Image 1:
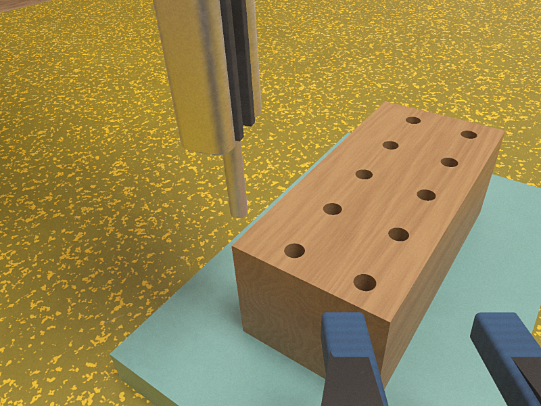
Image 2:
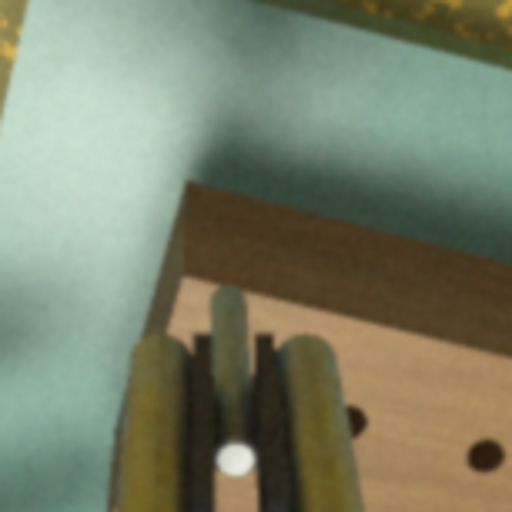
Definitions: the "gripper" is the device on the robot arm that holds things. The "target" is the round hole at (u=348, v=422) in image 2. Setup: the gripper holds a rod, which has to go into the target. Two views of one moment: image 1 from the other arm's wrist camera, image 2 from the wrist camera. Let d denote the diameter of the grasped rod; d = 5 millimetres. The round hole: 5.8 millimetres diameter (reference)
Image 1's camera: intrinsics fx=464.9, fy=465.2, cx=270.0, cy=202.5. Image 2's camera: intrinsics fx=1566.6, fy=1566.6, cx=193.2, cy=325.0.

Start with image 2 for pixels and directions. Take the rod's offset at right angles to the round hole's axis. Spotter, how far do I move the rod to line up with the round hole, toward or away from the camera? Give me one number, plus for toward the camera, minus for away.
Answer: -25 mm
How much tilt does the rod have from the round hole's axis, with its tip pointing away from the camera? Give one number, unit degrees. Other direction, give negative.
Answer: 0.2
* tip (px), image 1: (239, 213)
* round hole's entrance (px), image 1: (332, 208)
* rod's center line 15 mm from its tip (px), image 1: (234, 170)
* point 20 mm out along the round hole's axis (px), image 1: (335, 153)
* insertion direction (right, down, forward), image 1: [0.05, 0.78, 0.63]
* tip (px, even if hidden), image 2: (228, 300)
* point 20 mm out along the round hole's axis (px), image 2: (360, 493)
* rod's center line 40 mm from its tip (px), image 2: (235, 444)
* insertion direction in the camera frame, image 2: [0.00, -0.43, 0.91]
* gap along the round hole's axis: 7 mm
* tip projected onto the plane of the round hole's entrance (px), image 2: (227, 280)
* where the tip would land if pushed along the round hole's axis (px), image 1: (241, 232)
